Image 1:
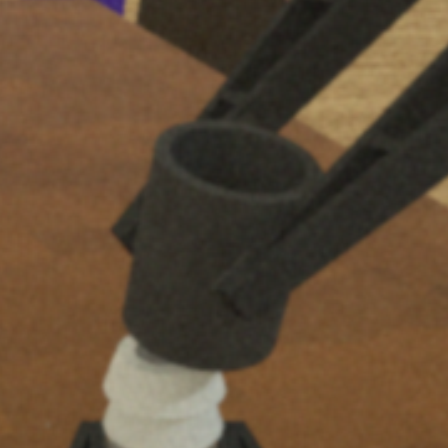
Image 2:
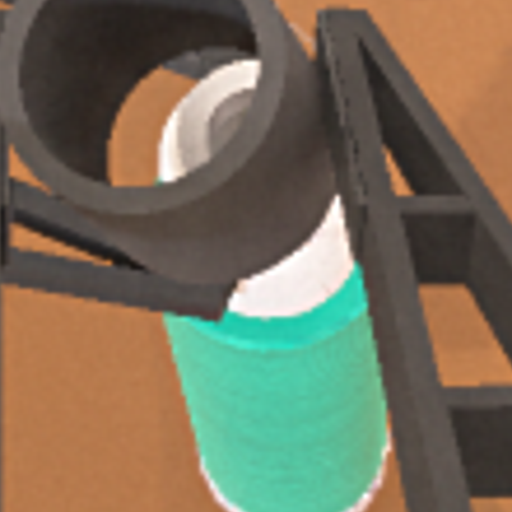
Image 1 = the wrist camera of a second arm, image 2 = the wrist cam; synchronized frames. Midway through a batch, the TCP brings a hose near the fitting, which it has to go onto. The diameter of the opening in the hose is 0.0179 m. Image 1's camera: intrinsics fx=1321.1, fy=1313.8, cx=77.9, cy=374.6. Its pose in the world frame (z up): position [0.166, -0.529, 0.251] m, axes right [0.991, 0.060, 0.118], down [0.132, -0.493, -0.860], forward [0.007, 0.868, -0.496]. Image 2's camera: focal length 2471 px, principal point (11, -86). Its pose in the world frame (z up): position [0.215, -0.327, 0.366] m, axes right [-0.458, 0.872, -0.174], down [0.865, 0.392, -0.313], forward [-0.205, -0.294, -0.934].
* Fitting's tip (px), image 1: (165, 350)
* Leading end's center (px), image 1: (198, 326)
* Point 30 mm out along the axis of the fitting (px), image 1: (173, 150)
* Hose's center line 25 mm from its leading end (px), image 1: (237, 167)
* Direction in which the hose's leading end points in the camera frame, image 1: [-0.14, 0.79, 0.59]
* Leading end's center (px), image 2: (213, 153)
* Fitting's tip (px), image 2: (257, 135)
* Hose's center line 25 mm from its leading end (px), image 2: (141, 70)
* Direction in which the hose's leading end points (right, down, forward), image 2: [0.29, 0.33, 0.90]
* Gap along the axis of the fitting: 4.9 mm
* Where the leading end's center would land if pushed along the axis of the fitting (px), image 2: (217, 172)
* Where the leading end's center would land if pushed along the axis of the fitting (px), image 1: (197, 356)
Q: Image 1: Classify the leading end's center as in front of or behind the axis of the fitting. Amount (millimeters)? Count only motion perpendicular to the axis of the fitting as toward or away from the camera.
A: In front, 1.5 mm
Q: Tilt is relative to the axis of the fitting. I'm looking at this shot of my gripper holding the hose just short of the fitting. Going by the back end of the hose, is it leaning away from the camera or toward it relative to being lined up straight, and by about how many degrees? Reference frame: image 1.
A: Toward the camera, 5.8°
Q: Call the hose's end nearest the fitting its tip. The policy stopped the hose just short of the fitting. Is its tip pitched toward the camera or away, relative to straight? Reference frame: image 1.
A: Its tip is pitched away from the camera.
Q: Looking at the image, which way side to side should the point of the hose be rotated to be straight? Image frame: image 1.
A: Right
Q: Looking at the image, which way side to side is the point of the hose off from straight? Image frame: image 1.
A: Left
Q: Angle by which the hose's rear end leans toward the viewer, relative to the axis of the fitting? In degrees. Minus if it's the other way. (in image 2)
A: 3.7
